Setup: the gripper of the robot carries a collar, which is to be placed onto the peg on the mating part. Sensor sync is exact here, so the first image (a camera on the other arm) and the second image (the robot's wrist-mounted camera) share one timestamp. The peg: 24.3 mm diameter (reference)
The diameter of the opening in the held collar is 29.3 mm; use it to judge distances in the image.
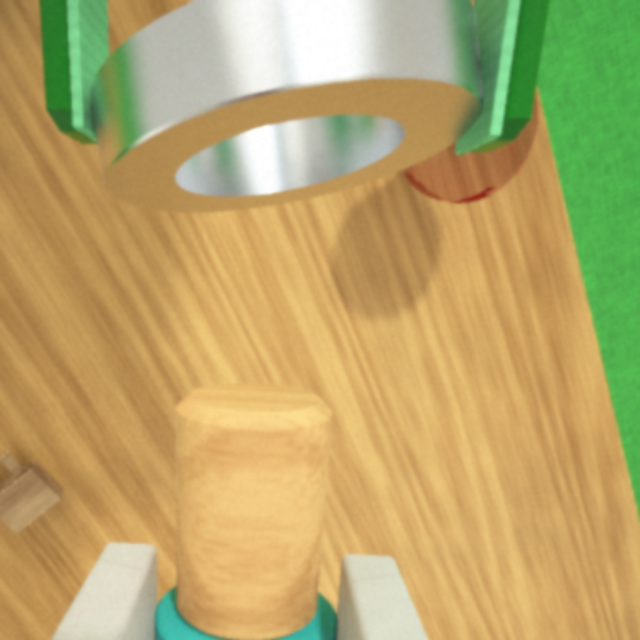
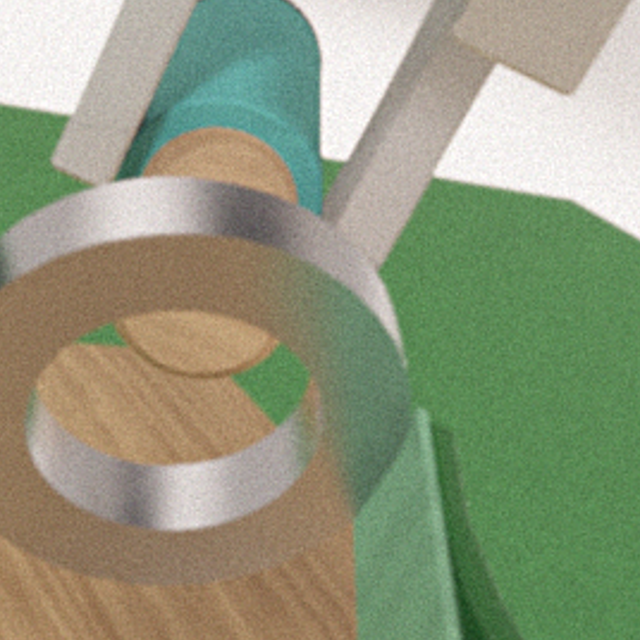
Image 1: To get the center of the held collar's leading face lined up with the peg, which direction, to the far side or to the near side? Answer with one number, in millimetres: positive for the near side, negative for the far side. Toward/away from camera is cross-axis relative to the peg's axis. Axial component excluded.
-7
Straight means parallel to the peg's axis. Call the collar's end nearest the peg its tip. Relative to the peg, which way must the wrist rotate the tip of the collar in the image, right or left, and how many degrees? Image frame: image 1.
Left, 11 degrees
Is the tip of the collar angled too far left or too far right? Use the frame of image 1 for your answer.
Too far right
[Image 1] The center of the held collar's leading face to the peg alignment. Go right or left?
left
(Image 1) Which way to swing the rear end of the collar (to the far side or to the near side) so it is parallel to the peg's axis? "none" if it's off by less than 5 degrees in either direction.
near side
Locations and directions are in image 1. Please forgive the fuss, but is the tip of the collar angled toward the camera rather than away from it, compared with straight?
Yes
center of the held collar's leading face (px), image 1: x=288, y=161
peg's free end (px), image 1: x=254, y=396
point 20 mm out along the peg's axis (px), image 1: x=260, y=260
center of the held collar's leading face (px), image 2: x=174, y=365
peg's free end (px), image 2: x=199, y=302
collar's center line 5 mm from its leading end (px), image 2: x=175, y=396
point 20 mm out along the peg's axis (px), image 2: x=185, y=375
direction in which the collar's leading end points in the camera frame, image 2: [-0.10, -0.61, 0.79]
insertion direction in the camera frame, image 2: [0.00, -0.41, 0.91]
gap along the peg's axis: 32 mm
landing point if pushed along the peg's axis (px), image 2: x=198, y=248
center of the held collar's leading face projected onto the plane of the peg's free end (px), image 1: x=275, y=407
